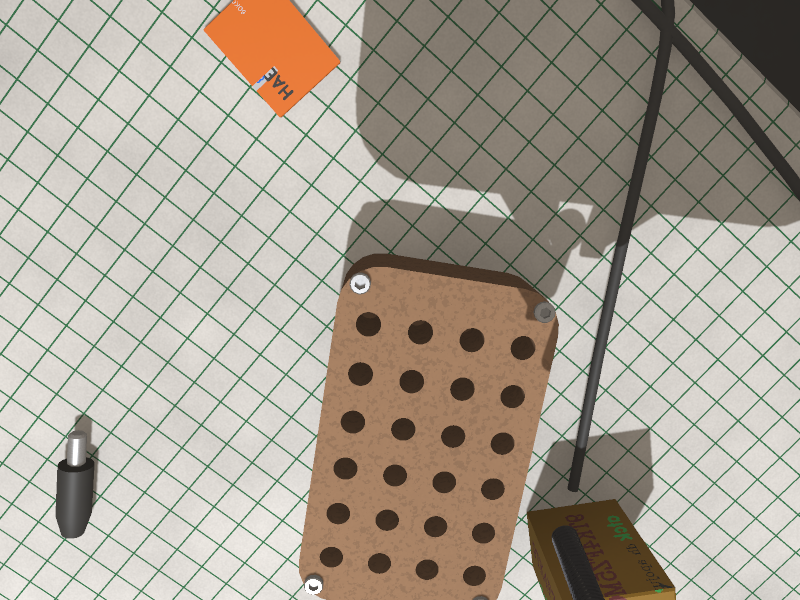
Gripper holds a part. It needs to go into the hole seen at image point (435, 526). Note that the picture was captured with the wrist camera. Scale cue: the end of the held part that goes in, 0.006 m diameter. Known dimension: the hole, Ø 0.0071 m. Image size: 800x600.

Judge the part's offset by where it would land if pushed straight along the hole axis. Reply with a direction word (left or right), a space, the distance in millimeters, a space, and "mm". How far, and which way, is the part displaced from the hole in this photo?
right 31.2 mm
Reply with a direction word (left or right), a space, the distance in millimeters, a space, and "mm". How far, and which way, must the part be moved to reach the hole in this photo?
left 31.2 mm
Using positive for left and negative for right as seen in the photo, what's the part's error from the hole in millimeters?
-31.2 mm
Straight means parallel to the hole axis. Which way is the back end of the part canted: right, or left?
It's canted left.
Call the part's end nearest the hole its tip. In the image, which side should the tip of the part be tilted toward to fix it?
Left
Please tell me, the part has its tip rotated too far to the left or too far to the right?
Too far to the right.
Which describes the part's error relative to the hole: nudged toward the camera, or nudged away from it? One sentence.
It's nudged toward the camera.
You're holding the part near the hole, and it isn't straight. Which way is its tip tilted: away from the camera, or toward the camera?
toward
